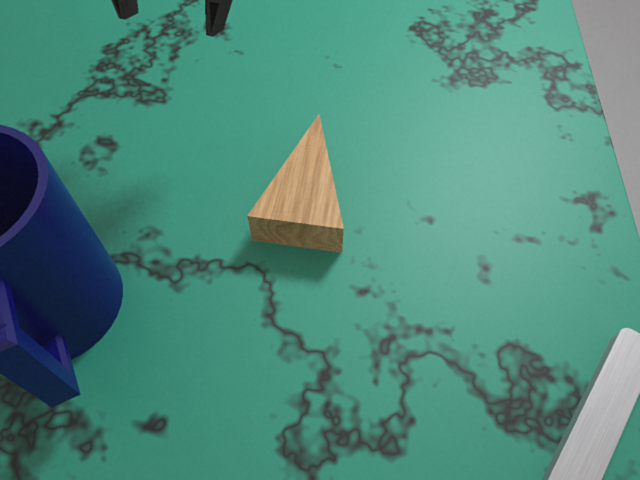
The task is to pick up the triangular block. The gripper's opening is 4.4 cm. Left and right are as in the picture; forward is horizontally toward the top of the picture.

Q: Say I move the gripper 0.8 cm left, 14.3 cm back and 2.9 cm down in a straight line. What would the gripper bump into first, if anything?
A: The mug
